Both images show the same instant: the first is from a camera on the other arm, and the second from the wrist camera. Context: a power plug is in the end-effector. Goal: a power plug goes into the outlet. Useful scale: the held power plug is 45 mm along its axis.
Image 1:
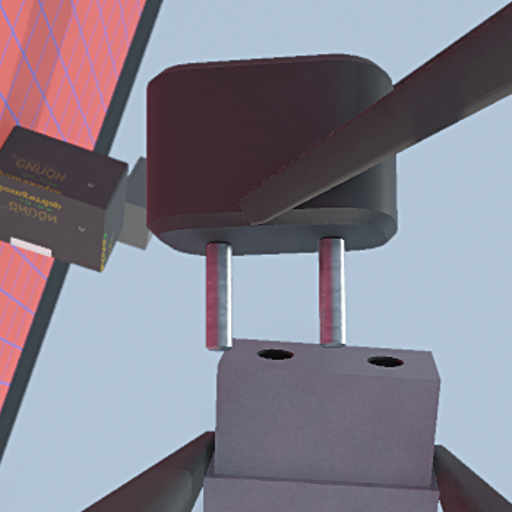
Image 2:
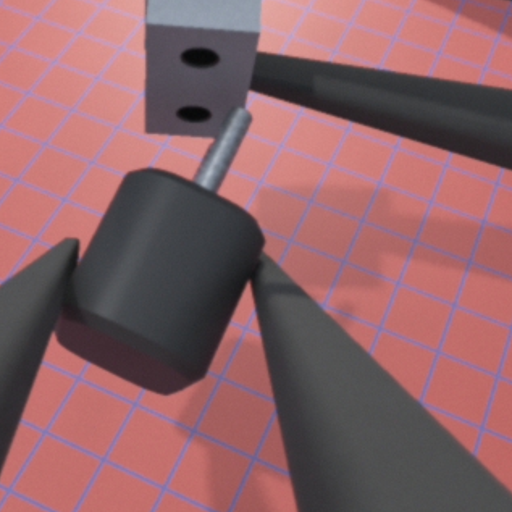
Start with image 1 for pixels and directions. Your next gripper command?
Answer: Swing the power plug's back end 4° right and 22° towards the camera, pivoting on its tip. Turn it 8° counterclockwise, as seen from its back end. Move the power plug 9.3 mm right and 6.4 mm away from the camera. Then push it straight in.

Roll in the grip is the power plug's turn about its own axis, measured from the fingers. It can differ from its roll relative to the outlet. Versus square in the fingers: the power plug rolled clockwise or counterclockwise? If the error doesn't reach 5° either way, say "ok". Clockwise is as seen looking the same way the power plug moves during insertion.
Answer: clockwise

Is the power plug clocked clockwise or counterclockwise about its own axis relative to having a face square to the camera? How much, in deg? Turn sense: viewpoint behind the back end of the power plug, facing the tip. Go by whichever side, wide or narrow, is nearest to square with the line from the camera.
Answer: 12° clockwise

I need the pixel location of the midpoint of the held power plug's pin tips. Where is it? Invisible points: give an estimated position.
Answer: [275, 348]

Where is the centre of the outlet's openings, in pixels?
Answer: [330, 357]

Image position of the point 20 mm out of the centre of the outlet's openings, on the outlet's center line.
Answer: [338, 242]

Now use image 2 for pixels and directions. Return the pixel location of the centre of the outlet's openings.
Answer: [196, 87]

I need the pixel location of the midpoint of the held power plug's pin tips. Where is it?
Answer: [231, 130]

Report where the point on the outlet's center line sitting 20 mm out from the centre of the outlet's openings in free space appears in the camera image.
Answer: [190, 195]

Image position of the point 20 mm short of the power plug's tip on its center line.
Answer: [183, 228]

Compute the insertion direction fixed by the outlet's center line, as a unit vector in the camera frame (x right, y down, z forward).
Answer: [0.05, -0.90, 0.44]

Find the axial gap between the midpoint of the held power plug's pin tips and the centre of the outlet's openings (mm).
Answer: 2.9

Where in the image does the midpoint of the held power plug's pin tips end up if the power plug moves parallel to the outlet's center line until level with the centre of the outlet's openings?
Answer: [231, 116]

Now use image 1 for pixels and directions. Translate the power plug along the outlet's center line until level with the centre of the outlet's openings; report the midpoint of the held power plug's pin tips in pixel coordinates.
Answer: [274, 365]
